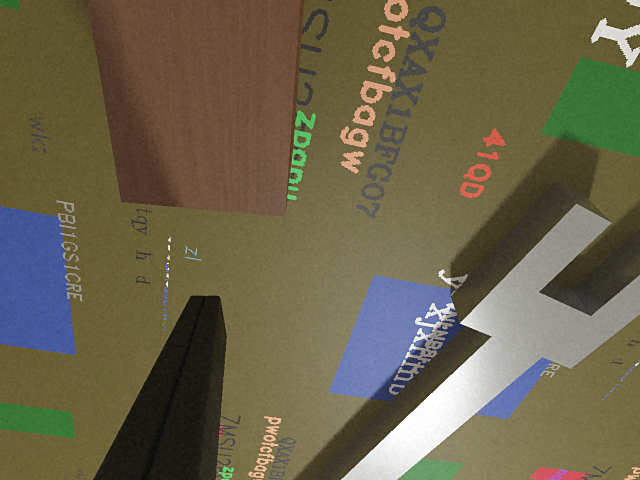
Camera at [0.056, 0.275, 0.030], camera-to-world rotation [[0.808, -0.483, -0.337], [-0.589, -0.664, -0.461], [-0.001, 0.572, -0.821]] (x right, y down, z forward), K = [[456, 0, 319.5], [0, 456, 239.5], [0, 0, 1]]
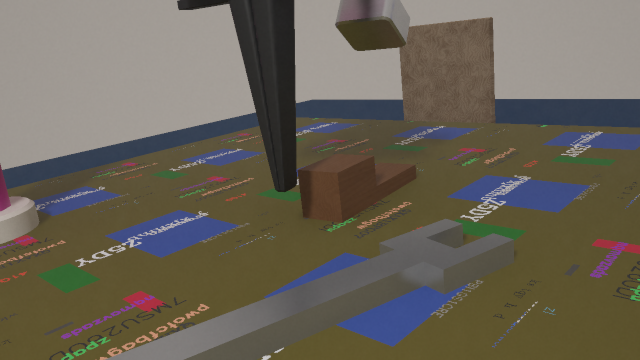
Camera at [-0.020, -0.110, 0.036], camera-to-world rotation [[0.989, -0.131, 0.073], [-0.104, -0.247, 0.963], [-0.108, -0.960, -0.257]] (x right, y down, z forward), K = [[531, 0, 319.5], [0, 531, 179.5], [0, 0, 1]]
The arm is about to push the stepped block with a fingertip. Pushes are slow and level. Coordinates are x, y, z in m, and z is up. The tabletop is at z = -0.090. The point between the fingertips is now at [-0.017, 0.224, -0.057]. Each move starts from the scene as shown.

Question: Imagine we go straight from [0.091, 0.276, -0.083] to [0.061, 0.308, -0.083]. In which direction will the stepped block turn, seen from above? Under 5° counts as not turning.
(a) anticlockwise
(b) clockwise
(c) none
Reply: a

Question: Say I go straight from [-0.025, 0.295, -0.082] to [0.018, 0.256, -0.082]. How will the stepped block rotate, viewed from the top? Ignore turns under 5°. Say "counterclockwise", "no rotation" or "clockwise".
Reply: counterclockwise

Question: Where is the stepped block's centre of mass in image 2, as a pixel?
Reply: [352, 184]

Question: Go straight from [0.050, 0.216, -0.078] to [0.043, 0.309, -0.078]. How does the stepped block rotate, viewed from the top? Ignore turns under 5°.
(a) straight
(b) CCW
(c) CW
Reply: b

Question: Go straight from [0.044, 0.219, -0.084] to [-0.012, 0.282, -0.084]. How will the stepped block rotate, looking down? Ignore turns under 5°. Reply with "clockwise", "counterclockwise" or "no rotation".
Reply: clockwise

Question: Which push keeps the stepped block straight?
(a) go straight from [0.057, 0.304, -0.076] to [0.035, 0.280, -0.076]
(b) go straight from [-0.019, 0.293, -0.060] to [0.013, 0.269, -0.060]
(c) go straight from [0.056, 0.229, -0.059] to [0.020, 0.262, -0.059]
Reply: (a)

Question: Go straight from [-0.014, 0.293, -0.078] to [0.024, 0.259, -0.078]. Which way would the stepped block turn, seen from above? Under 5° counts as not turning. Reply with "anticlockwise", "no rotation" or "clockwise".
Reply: anticlockwise

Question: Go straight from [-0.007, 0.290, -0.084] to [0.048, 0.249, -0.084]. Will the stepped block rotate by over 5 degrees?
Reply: Yes

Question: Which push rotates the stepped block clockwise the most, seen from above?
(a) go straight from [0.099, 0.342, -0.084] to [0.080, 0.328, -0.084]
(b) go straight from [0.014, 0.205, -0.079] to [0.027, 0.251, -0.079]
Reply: (b)

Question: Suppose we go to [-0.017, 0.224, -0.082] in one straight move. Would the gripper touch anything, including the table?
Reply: No
